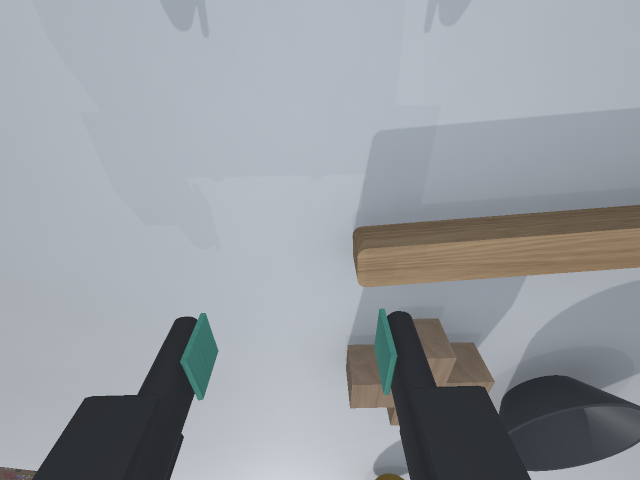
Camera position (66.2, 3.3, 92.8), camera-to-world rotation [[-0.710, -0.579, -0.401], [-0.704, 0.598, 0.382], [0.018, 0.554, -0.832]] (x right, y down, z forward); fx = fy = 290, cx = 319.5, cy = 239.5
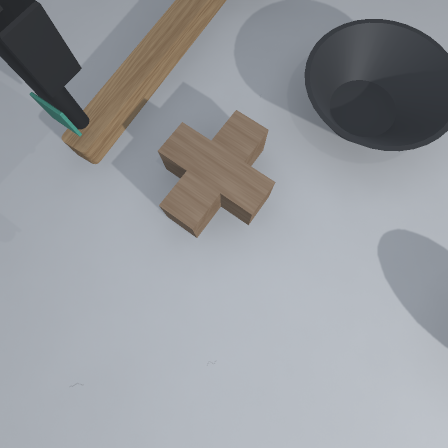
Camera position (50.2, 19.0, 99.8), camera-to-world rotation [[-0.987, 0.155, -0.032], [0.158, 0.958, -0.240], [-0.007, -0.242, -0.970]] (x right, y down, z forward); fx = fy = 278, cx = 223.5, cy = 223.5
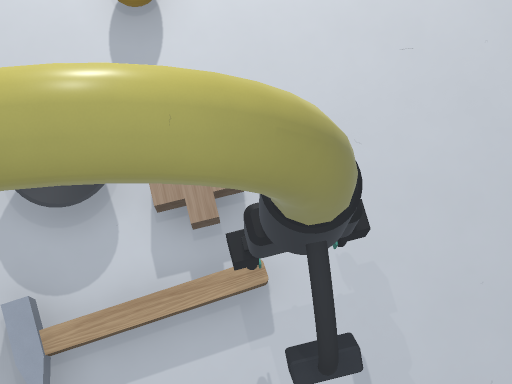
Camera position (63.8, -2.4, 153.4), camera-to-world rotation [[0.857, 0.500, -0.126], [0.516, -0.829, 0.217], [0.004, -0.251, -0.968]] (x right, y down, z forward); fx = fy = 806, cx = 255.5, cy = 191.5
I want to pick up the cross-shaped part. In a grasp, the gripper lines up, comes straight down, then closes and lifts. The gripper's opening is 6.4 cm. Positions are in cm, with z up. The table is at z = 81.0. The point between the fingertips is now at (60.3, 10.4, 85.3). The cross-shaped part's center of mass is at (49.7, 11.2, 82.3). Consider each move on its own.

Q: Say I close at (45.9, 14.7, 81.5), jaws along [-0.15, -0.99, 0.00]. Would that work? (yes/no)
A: no

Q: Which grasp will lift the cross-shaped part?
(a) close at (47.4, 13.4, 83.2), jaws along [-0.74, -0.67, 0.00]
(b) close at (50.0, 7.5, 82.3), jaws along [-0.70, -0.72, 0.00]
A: (a)

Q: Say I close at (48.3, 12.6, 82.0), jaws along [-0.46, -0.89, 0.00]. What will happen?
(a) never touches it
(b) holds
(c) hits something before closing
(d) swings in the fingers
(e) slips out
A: c

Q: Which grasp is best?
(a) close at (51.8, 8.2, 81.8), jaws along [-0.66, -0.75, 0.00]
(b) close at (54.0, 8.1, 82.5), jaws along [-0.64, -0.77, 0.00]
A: (a)

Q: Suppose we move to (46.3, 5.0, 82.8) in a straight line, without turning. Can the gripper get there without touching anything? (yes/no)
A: no

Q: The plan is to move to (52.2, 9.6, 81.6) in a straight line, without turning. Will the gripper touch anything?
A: Yes
